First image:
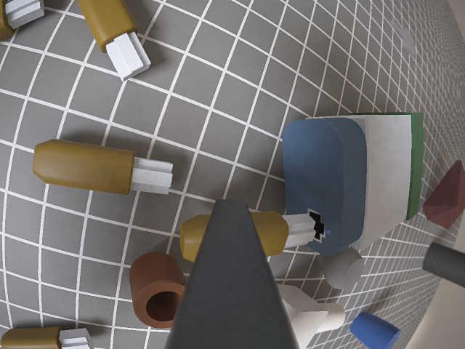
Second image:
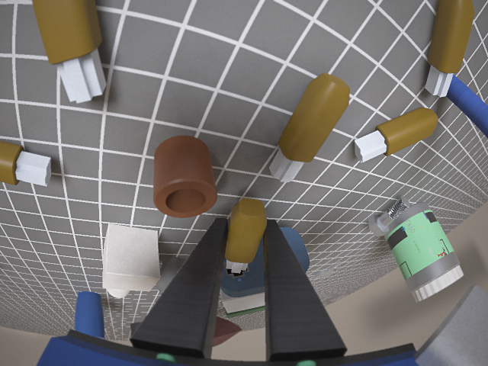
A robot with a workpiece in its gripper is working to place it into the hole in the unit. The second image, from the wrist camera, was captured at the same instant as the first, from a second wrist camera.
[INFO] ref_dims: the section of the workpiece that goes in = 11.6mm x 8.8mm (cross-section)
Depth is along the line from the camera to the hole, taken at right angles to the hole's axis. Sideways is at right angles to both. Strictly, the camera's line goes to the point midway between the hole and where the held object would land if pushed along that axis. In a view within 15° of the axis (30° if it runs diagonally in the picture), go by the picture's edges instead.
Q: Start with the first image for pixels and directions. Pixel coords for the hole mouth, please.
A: [314, 225]

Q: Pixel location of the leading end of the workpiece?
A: [307, 228]

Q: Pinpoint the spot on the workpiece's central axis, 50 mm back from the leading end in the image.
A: [189, 240]

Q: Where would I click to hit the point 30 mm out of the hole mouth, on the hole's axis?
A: [256, 249]

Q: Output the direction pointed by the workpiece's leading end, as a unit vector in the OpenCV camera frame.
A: [0.93, 0.00, 0.36]

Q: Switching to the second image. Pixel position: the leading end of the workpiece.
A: [236, 264]

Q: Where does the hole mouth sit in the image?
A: [236, 267]

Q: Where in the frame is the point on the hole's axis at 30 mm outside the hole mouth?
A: [234, 247]

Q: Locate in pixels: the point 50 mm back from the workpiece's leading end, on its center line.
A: [250, 211]

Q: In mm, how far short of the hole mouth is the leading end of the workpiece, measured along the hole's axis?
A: 4.3 mm

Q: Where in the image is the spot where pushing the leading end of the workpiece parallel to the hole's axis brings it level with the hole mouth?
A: [236, 267]

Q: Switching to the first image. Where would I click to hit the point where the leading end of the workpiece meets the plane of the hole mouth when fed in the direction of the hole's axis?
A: [314, 225]

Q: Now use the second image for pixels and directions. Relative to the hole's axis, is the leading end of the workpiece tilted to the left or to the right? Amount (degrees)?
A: Left, 10°

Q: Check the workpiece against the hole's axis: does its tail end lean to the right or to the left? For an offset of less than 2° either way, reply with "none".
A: Right

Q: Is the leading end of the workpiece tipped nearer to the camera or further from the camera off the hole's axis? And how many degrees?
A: Nearer, 7°

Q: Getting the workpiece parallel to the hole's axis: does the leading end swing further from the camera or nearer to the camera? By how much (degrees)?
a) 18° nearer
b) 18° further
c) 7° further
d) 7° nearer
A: c

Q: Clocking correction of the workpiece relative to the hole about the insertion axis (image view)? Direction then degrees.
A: CCW 14 deg

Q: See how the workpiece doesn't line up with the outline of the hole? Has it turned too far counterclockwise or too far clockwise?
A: clockwise
